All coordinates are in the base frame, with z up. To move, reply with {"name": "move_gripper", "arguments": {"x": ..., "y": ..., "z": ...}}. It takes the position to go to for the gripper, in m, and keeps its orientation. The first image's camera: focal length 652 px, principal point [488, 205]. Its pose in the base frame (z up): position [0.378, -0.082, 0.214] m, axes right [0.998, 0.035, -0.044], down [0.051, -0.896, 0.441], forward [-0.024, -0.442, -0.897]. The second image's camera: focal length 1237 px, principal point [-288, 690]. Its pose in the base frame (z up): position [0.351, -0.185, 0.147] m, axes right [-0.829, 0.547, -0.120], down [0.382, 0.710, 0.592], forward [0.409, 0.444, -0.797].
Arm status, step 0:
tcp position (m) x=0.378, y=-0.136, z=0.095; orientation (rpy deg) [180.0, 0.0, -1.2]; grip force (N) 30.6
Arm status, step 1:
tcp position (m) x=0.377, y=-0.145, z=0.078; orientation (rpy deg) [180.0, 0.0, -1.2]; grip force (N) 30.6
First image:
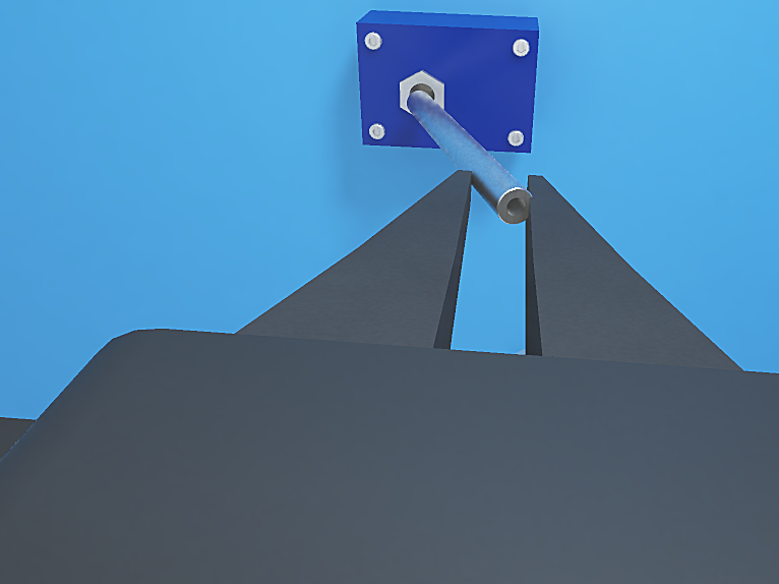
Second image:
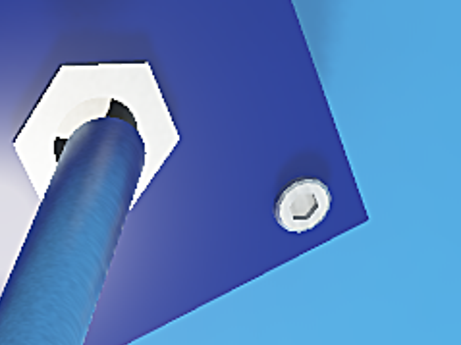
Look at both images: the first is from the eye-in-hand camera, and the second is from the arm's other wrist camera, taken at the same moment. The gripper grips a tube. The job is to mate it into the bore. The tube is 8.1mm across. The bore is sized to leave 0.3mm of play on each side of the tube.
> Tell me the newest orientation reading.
[180.0, 0.0, -1.2]

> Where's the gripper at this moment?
x=0.377, y=-0.145, z=0.078

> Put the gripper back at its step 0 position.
{"name": "move_gripper", "arguments": {"x": 0.378, "y": -0.136, "z": 0.095}}

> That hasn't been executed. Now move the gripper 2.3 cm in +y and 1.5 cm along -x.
{"name": "move_gripper", "arguments": {"x": 0.362, "y": -0.122, "z": 0.078}}

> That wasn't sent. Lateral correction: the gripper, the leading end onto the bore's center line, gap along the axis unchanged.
{"name": "move_gripper", "arguments": {"x": 0.377, "y": -0.145, "z": 0.078}}
